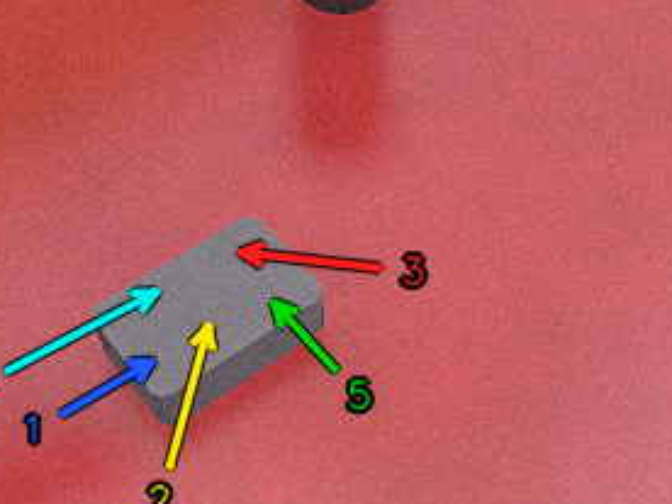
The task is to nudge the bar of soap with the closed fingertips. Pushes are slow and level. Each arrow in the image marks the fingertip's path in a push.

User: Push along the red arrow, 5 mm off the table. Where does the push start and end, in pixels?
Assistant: From (379, 267) to (241, 252)

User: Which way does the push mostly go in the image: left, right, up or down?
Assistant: left

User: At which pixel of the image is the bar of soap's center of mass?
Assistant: (211, 318)

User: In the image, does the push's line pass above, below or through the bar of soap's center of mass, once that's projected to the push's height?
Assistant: Above it

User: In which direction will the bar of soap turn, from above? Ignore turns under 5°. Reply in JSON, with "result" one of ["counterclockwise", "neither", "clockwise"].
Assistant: {"result": "counterclockwise"}
